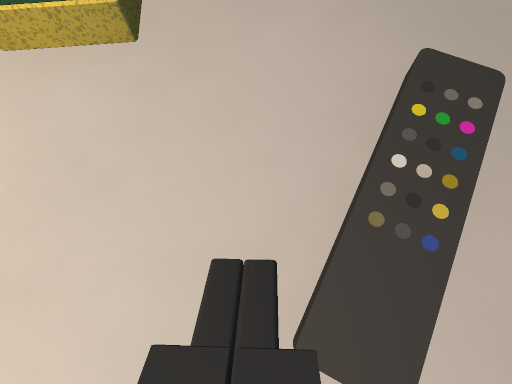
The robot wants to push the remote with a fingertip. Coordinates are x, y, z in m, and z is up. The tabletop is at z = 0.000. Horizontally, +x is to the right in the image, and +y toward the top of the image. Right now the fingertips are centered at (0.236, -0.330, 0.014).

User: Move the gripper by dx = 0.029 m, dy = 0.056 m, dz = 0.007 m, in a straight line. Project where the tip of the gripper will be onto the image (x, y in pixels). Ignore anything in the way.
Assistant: (306, 152)

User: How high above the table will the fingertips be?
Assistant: 0.021 m

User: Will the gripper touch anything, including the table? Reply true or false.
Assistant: false
